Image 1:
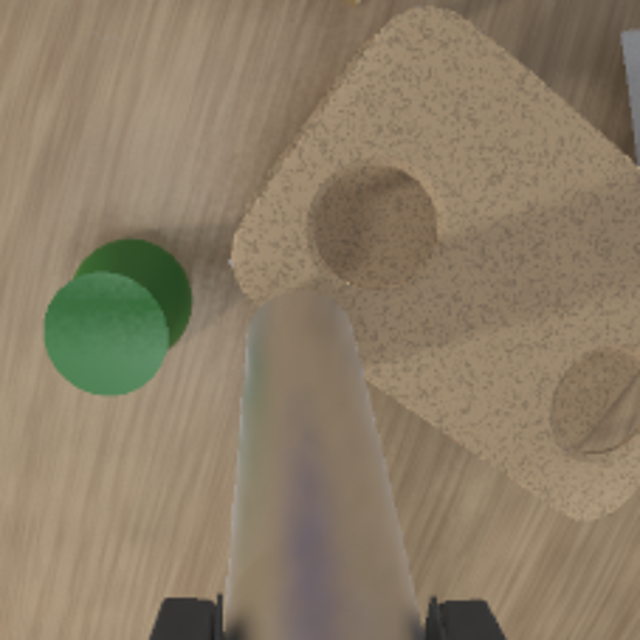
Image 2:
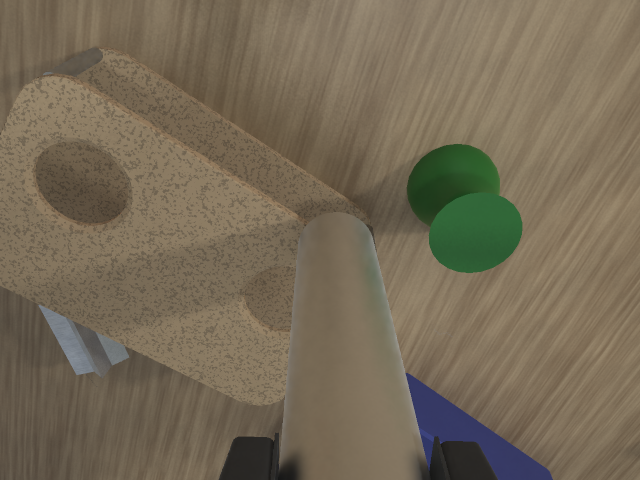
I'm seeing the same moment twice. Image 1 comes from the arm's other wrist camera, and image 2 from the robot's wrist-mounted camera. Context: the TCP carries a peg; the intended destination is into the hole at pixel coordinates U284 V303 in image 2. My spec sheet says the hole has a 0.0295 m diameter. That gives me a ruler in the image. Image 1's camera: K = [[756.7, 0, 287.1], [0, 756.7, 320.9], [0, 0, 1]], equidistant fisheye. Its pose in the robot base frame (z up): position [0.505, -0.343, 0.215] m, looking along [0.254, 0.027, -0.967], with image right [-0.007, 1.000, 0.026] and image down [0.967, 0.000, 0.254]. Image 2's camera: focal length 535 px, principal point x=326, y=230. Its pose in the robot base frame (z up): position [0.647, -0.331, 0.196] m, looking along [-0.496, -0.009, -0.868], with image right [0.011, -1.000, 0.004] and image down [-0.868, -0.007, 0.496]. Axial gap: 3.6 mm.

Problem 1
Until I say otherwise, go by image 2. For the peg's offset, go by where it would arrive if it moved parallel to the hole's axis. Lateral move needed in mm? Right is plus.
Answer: -16.7 mm
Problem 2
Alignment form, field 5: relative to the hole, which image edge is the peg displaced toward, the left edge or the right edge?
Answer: Right edge
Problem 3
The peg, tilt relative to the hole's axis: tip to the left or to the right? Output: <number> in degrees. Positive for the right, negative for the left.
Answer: -0.3
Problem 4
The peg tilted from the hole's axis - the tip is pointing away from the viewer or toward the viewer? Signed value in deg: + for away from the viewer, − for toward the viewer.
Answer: 7.5
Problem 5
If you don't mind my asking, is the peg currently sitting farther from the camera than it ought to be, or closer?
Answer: closer
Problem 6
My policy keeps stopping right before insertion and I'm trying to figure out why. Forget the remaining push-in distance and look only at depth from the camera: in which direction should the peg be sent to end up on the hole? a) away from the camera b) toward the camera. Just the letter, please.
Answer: a
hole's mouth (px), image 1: x=377, y=229
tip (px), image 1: x=300, y=340
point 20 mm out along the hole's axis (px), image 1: x=391, y=242
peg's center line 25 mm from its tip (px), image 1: x=304, y=390
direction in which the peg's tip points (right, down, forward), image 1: [-0.02, -0.38, 0.93]
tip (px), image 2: x=335, y=247
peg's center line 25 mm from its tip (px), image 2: x=338, y=283
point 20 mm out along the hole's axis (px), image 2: x=280, y=340
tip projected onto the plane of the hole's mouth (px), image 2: x=335, y=242
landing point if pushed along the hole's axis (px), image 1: x=299, y=336
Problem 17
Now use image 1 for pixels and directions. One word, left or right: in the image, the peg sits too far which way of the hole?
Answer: left
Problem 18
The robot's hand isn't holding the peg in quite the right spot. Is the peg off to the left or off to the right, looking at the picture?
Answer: It's off to the left.
